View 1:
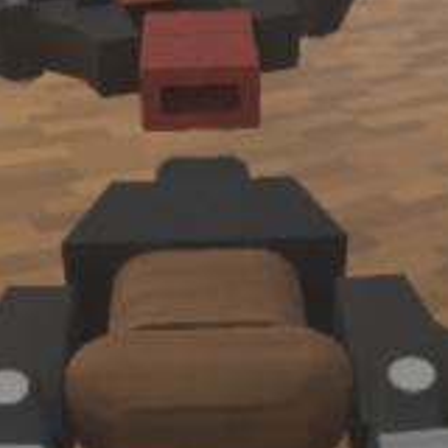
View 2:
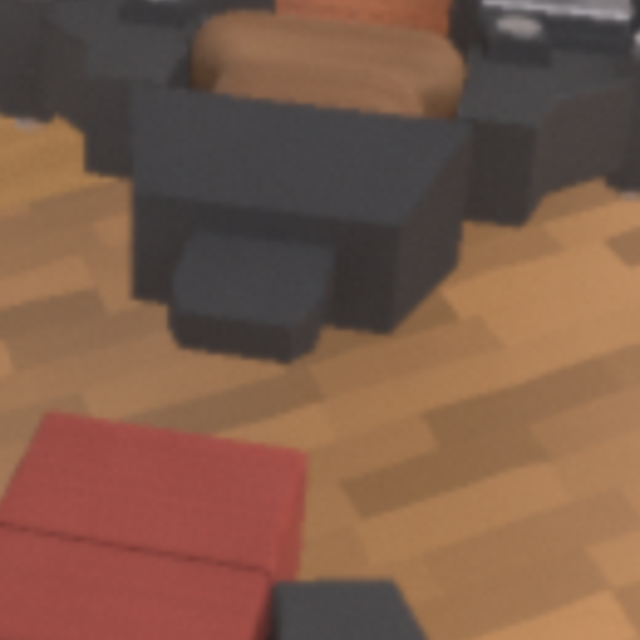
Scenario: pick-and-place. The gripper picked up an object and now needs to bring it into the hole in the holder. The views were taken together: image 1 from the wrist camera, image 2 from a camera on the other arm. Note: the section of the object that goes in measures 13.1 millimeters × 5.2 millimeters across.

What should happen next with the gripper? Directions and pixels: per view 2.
It's lined up and straight, so guide it straight in.
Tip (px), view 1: [202, 167]
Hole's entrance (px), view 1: [200, 99]
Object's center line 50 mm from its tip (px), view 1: [210, 412]
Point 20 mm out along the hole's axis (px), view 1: [202, 161]
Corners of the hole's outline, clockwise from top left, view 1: [159, 85], [240, 83], [240, 112], [161, 114]
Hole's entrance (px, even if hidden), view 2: [172, 494]
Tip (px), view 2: [234, 338]
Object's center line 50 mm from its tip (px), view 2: [328, 89]
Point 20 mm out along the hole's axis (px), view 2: [229, 349]
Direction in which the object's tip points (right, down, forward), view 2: [-0.28, 0.40, -0.87]
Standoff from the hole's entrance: 21.7 mm
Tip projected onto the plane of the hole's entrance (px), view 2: [172, 494]
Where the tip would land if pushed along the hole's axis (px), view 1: [200, 99]
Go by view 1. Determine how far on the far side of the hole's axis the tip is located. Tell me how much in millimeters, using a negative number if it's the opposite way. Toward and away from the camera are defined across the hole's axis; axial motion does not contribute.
0.0
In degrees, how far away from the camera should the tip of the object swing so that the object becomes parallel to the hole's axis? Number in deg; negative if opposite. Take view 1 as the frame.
-0.2
